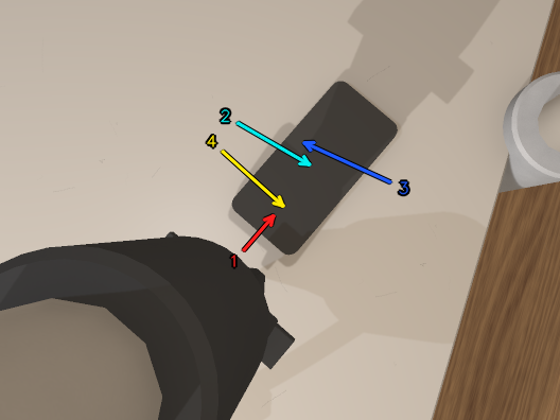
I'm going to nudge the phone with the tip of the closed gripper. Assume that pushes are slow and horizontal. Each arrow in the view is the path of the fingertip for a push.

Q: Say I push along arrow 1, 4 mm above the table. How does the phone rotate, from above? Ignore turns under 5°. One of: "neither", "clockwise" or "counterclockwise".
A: neither
